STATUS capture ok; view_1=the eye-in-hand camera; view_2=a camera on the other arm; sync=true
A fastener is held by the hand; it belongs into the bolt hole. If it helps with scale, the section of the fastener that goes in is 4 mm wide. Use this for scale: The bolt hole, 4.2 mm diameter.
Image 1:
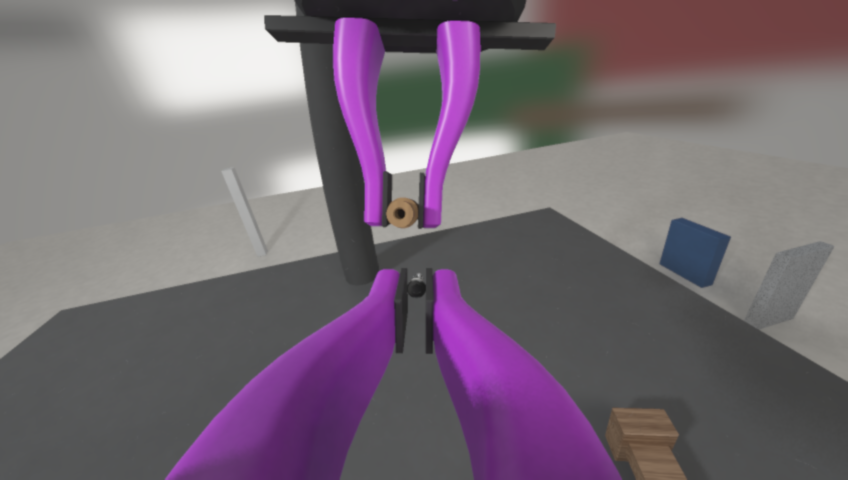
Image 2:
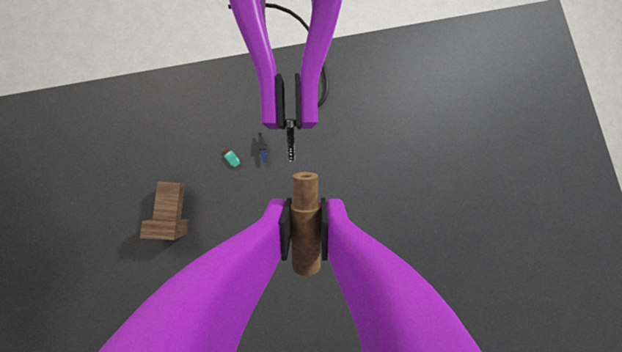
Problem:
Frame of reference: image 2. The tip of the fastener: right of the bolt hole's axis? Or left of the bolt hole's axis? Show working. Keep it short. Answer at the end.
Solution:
Tip at (291, 160), bolt hole at (305, 175)
Gap along the axis ≈ 0.3 mm
Pushed straight in, it lands at (291, 161)
Its miss has a component of 13.4 px left
Scale that way ≈ 2.2 px/mm
Offset = 13.4 / 2.2 = 6.1 mm
Answer: Left
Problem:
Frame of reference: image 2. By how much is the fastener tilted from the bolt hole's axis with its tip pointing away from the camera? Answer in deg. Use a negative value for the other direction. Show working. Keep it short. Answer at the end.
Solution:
If it were straight, the fastener would be seen about 76° from end-on
It's seen about 73° from end-on
Its back end leans 76 - 73 = 3° towards the camera, so its tip points away from the camera
Answer: 3
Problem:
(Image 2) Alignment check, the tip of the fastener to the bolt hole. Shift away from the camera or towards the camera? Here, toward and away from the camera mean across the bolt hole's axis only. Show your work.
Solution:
Tip at (291, 160), bolt hole at (305, 175)
Gap along the axis ≈ 0.3 mm
Pushed straight in, it lands at (291, 161)
Its miss has a component of 14.6 px away from the camera
Scale that way ≈ 0.59 px/mm
Offset = 14.6 / 0.59 = 24.7 mm
Answer: Towards
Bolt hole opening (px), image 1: (399, 213)
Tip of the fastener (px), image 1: (418, 278)
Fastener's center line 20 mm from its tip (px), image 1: (416, 288)
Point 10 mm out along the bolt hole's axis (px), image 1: (397, 214)
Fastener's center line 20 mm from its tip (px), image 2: (289, 120)
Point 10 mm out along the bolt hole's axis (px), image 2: (305, 151)
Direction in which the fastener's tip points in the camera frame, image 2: [0.01, 0.93, 0.36]
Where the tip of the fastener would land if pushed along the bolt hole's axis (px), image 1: (418, 278)
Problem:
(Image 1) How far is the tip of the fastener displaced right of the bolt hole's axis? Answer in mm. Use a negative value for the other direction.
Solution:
7.0
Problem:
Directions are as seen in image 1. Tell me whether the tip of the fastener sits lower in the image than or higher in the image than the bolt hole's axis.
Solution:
Lower
